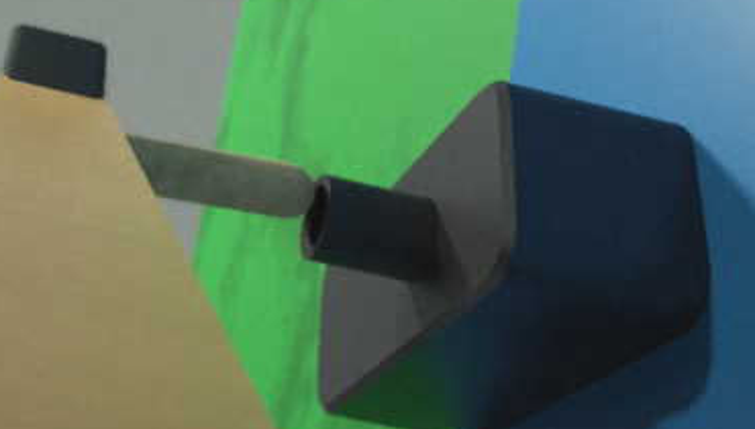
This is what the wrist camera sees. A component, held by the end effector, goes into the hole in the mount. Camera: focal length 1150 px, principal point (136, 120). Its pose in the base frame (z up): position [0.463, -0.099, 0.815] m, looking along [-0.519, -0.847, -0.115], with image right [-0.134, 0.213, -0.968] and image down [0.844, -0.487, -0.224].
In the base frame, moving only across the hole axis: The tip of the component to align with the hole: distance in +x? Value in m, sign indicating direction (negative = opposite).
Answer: 0.0031
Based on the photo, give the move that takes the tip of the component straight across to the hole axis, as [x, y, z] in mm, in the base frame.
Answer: [3.1, 0.7, 0.0]
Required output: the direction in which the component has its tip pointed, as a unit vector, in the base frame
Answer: [-0.06, -0.01, -1.00]
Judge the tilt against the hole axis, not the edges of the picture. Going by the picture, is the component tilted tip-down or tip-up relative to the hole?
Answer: tip-up
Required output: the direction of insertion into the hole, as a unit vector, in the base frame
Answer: [0.00, 0.00, -1.00]
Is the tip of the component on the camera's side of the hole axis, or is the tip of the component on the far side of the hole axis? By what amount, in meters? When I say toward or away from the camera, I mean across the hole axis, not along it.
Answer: 0.0021 m to the far side
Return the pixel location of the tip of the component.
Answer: (312, 195)
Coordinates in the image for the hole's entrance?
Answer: (315, 216)
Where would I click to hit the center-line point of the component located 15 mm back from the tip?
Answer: (190, 173)
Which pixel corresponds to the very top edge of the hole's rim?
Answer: (321, 188)
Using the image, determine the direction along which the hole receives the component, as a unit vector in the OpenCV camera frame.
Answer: [0.97, 0.22, 0.12]
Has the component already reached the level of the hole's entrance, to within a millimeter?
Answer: yes
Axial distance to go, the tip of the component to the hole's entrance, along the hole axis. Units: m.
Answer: 0.0002 m
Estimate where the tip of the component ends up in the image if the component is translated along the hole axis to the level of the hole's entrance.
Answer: (314, 196)
